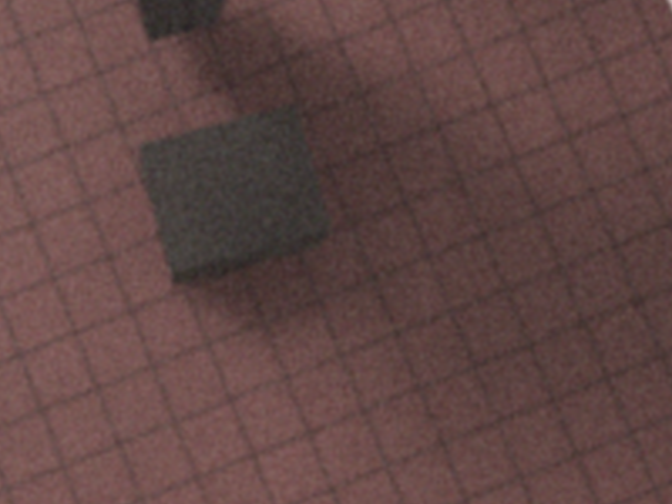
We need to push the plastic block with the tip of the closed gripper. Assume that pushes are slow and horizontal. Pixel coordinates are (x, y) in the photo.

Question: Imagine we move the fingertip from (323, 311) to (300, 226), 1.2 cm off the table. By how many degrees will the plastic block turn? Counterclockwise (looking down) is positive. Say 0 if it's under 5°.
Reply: 13
